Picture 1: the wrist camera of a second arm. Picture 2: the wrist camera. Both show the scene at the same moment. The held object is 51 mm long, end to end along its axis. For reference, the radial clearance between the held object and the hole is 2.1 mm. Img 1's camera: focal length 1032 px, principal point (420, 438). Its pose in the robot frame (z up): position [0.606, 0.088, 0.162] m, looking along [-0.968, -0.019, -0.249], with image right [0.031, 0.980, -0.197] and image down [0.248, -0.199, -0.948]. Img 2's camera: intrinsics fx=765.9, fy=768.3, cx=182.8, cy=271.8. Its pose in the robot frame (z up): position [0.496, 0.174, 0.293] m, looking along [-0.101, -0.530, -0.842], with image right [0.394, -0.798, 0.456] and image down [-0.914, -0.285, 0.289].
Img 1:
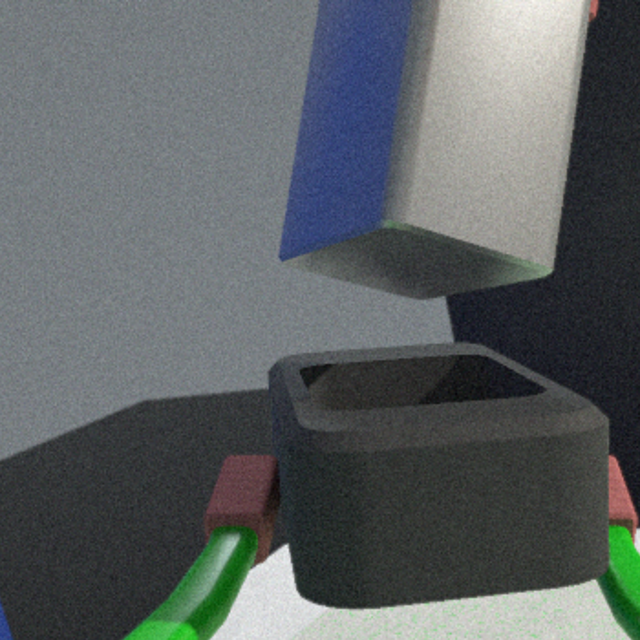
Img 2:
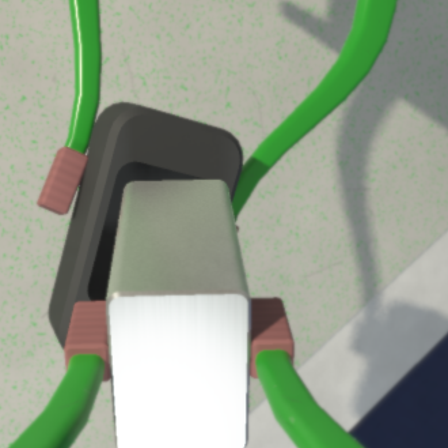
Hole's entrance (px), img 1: (412, 378)
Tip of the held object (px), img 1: (406, 268)
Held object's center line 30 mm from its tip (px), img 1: (444, 23)
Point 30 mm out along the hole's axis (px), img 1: (399, 124)
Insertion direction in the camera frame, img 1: [0.05, 0.97, 0.22]
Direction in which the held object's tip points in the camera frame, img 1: [-0.15, 0.99, -0.06]
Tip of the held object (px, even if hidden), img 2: (177, 246)
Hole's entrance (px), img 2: (154, 243)
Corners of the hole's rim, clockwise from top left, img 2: (121, 157), (225, 184), (185, 322), (83, 303)
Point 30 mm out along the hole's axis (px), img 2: (197, 278)
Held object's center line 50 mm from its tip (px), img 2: (180, 375)
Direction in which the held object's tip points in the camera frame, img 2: [-0.02, -0.44, 0.90]
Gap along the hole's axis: 13.5 mm
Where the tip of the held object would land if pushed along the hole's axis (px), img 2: (159, 233)
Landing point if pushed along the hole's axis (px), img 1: (412, 382)

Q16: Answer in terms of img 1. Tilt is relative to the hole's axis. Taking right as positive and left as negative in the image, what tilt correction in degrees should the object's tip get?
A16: 11°

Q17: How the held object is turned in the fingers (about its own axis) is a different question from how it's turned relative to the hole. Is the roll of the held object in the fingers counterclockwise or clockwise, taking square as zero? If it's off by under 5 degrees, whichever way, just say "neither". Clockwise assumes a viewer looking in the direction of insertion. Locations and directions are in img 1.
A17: neither

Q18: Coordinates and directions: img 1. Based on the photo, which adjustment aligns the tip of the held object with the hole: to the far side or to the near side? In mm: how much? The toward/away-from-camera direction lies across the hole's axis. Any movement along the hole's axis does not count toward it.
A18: Far side, 2.6 mm

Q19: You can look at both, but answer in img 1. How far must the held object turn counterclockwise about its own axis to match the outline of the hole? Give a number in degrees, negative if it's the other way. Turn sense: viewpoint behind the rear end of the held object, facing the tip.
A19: -19

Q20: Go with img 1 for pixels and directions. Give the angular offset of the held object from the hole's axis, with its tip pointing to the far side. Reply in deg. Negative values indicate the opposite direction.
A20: -16

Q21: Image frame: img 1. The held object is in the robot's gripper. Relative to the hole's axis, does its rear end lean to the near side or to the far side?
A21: Far side

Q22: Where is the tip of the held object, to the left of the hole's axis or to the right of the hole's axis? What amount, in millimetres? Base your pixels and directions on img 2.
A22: Right, 1.1 mm
